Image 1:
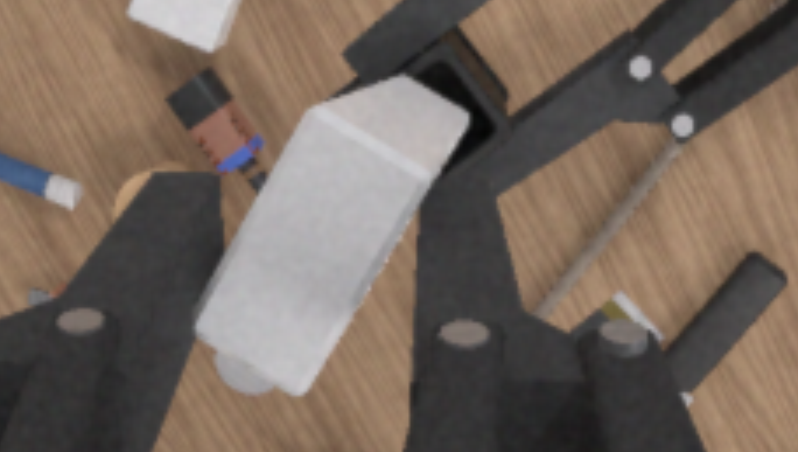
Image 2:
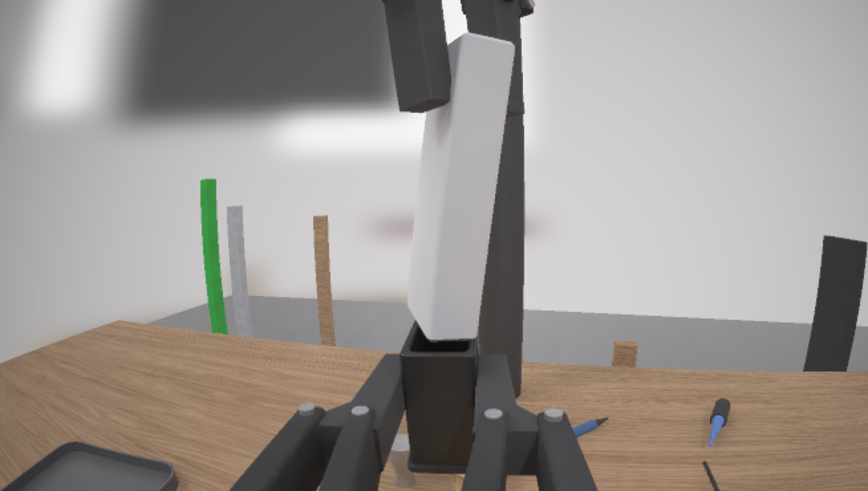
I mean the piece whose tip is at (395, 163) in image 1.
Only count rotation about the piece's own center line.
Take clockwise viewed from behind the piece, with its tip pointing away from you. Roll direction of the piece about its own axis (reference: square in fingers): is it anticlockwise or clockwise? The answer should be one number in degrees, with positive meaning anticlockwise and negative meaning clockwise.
-30
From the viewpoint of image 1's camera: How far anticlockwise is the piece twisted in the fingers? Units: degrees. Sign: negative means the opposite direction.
-30
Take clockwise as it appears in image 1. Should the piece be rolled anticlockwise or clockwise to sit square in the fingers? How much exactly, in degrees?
30° anticlockwise
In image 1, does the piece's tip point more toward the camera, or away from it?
Away
